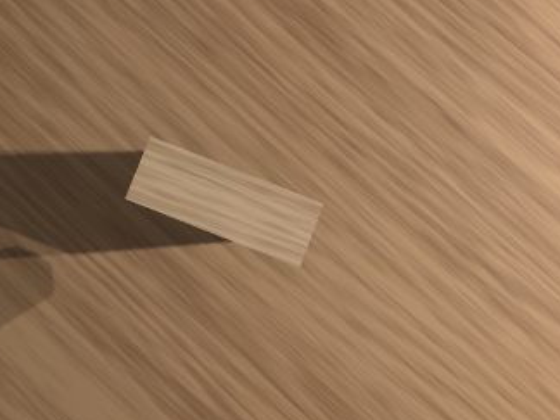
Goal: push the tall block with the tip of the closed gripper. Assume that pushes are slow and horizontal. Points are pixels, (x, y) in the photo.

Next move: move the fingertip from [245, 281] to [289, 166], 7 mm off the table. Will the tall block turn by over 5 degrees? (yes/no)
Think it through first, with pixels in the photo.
In the photo, it goes mostly up.
The center of mass is at [229, 196].
The push's line passes right of the center of mass.
Pushing up, right of the center of mass, turns it counterclockwise.
Answer: yes
